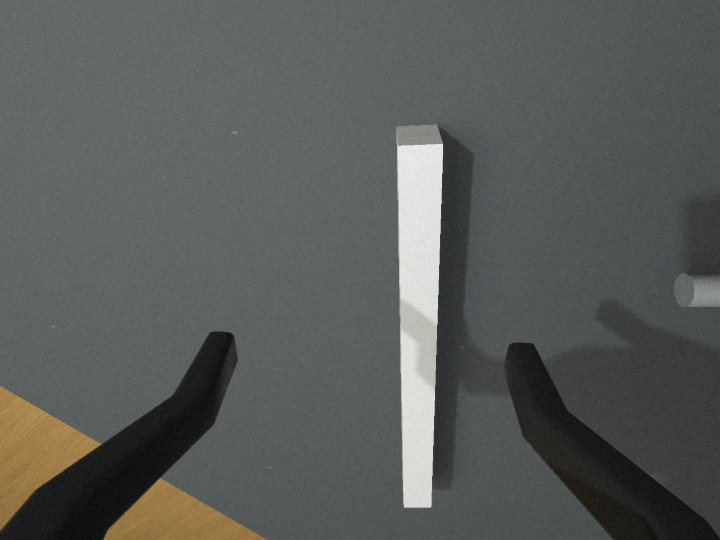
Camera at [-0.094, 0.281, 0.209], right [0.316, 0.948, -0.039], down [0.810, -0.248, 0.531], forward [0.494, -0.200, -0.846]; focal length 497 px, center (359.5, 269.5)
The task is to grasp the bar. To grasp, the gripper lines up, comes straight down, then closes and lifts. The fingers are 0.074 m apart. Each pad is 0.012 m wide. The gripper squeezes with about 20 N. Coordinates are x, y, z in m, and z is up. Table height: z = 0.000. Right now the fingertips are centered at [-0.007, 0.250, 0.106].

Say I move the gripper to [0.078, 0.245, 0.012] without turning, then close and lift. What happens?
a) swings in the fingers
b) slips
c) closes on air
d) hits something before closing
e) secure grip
e
